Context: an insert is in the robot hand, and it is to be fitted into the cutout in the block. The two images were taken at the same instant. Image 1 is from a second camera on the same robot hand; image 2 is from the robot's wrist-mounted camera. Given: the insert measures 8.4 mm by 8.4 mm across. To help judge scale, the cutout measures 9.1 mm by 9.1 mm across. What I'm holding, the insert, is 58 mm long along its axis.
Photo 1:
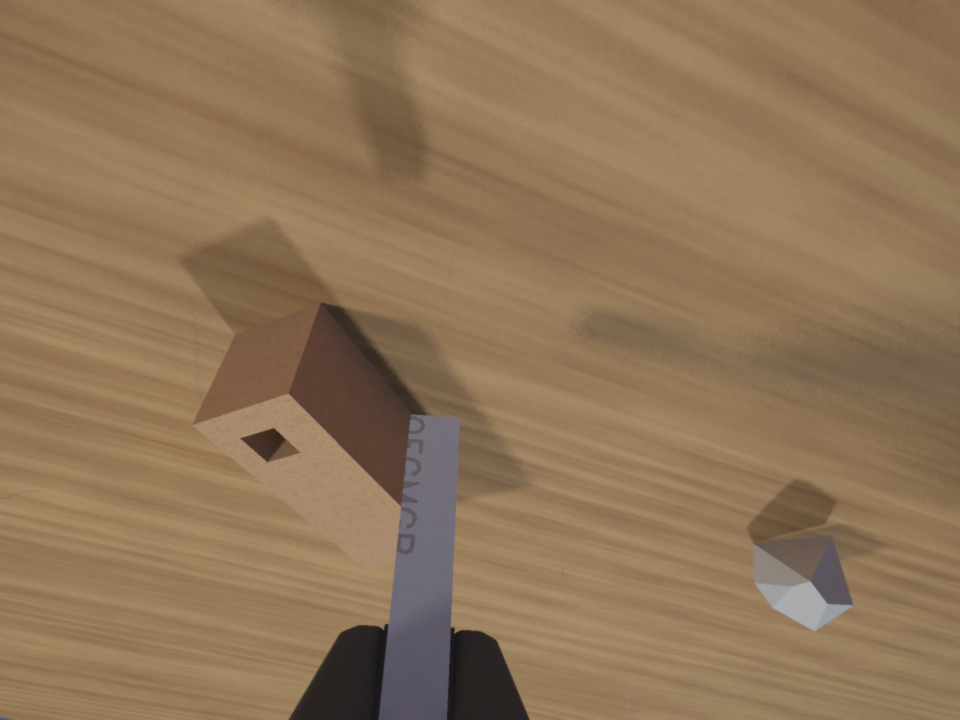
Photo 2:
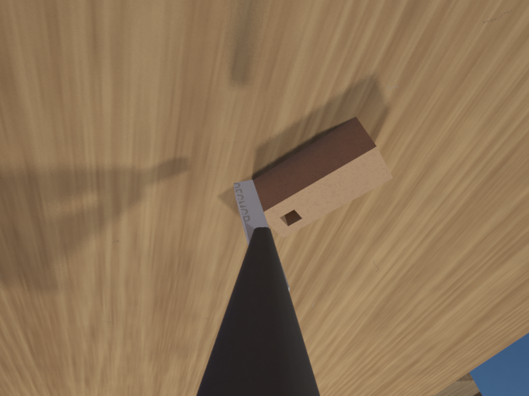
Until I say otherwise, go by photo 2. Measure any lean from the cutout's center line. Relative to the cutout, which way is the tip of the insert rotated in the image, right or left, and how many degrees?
Left, 4.5 degrees

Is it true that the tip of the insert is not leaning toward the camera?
Yes

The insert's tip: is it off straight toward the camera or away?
Away, by 1.6°.

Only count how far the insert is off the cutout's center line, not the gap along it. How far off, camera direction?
38.1 mm too close to the camera.

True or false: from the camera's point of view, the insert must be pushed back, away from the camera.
True

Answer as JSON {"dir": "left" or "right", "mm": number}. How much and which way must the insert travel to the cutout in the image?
{"dir": "right", "mm": 18.8}

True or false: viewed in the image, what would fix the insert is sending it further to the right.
True

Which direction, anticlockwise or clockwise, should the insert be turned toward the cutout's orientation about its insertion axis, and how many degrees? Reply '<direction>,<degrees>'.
anticlockwise,31.3
